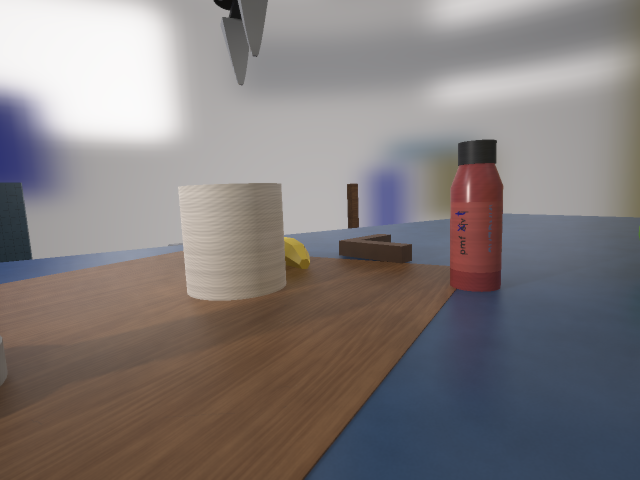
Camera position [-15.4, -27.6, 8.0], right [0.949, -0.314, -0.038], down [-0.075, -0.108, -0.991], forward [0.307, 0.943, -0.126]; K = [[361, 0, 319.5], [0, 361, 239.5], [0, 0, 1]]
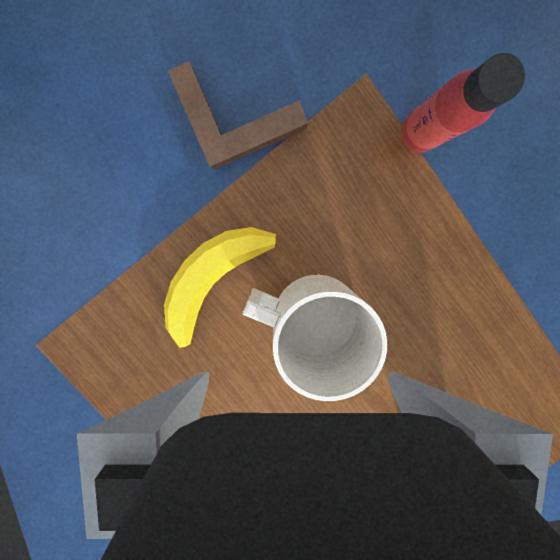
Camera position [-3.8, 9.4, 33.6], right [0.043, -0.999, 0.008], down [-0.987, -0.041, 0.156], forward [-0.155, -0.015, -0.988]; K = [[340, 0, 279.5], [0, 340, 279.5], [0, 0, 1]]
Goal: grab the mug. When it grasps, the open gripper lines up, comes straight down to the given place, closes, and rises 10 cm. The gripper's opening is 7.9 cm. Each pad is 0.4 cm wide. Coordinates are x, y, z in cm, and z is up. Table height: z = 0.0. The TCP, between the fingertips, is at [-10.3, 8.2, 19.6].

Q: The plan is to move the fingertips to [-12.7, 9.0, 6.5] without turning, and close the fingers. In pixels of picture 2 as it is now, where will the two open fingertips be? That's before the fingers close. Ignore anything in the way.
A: [229, 334] and [325, 335]

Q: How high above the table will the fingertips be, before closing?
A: 6.5 cm

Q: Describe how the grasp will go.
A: It's held firmly, and lifts cleanly.
